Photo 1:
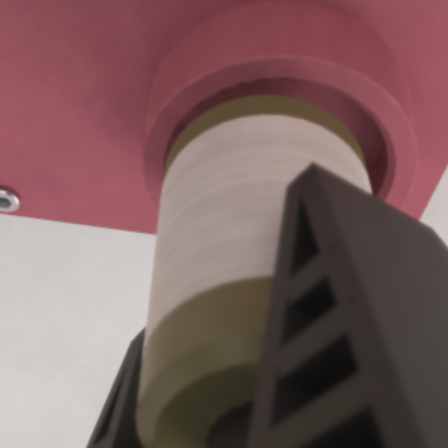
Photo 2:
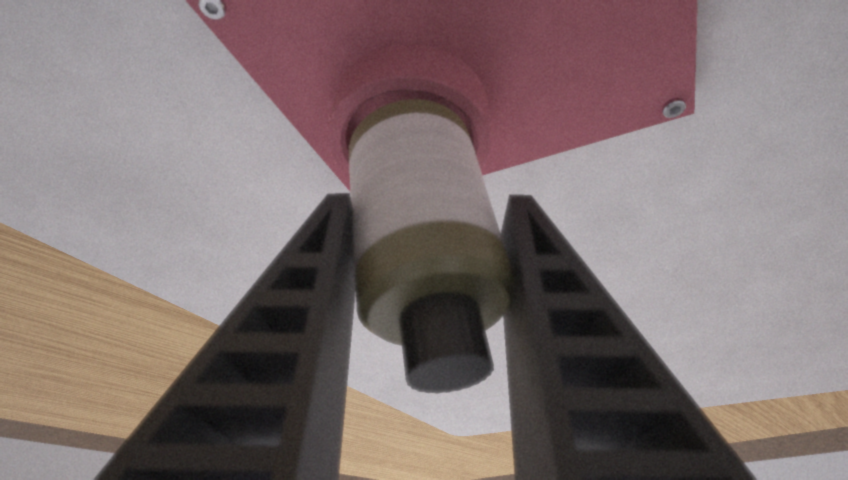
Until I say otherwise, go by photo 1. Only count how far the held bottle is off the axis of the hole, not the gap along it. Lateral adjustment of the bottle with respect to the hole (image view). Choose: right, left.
Right
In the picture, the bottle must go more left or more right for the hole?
More right
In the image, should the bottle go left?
No
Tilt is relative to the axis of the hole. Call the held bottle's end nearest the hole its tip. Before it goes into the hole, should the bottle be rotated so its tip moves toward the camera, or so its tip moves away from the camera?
It should be rotated so its tip moves toward the camera.
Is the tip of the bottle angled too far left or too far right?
Too far left
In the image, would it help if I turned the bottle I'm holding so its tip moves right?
Yes
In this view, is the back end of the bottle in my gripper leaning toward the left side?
No
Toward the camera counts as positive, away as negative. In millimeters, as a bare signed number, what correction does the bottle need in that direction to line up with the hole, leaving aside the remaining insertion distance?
-1.7
